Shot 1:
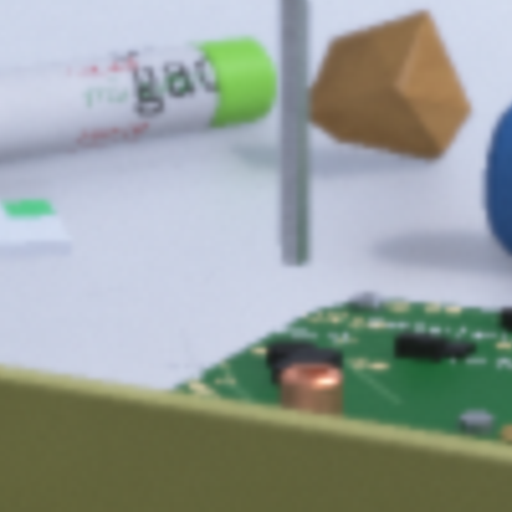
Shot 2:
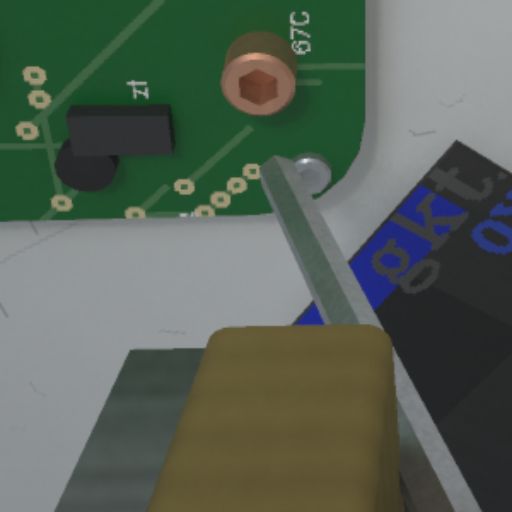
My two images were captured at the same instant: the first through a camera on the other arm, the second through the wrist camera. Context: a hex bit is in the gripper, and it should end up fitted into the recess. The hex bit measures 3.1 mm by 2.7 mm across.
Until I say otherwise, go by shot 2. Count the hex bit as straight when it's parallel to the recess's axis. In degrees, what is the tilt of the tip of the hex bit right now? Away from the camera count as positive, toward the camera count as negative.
+10°
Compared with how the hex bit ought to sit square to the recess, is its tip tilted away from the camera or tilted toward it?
Away from the camera
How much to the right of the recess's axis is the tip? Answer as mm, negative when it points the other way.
2.2
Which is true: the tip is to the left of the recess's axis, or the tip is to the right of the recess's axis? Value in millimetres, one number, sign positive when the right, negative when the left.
2.2
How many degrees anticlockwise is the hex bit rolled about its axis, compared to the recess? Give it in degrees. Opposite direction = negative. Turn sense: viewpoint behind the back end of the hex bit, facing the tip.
4
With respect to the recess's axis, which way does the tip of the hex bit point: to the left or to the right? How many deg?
14° left
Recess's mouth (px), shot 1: [311, 372]
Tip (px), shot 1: [294, 260]
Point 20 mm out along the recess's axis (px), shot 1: [308, 179]
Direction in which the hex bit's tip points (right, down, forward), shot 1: [-0.05, 0.77, 0.63]
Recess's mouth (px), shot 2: [258, 87]
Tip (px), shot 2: [276, 171]
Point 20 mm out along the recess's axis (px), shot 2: [239, 226]
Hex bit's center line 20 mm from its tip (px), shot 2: [345, 311]
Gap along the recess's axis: 12.1 mm
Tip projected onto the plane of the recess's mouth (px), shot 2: [283, 94]
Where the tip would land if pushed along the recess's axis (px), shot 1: [296, 377]
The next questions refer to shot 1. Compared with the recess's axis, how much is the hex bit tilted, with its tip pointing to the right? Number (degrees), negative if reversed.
0
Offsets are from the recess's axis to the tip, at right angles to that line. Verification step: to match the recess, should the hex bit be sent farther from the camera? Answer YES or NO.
YES
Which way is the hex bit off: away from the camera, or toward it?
toward
